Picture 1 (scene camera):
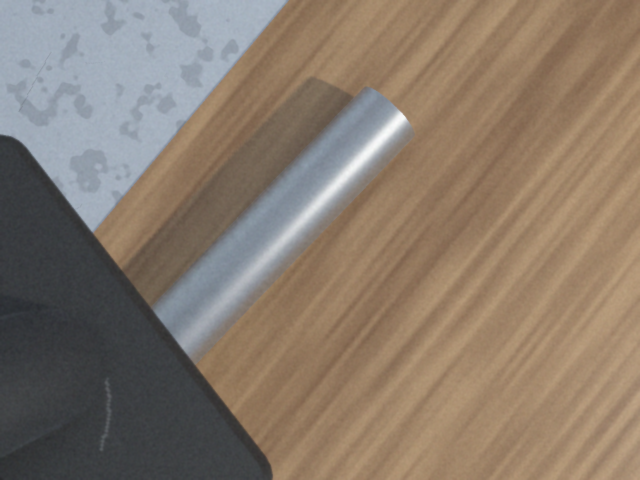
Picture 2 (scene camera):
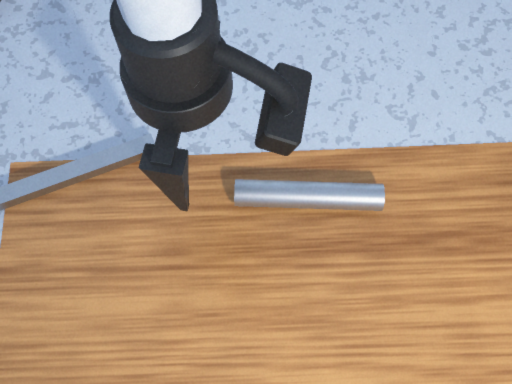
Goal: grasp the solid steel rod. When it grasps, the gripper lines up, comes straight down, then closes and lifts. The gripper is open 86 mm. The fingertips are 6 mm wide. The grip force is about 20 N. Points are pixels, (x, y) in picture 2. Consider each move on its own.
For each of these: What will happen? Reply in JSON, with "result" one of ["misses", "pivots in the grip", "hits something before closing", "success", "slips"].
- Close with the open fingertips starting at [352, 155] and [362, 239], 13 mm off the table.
{"result": "pivots in the grip"}
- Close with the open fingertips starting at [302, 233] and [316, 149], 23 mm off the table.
{"result": "slips"}
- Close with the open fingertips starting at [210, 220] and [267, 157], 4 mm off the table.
{"result": "slips"}
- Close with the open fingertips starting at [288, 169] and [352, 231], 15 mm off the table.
{"result": "slips"}
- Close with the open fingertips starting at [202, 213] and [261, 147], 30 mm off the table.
{"result": "misses"}
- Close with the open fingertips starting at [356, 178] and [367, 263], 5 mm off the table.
{"result": "pivots in the grip"}
